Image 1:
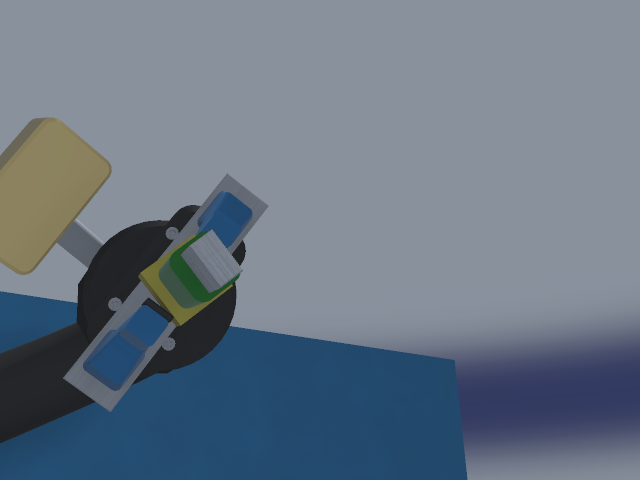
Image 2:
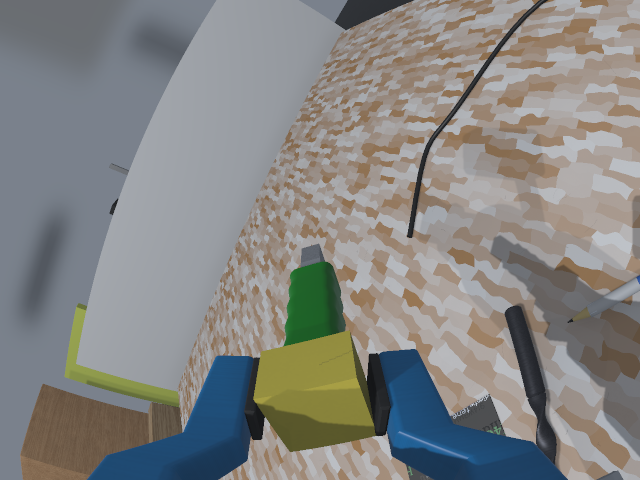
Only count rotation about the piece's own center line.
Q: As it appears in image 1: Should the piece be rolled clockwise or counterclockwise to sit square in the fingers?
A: counterclockwise
